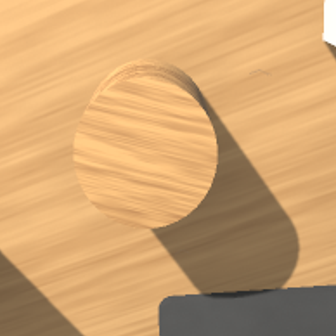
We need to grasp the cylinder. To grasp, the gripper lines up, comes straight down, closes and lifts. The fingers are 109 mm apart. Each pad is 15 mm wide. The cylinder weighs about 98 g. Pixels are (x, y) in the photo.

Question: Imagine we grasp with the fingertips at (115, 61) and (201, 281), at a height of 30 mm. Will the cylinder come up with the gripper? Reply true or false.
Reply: true
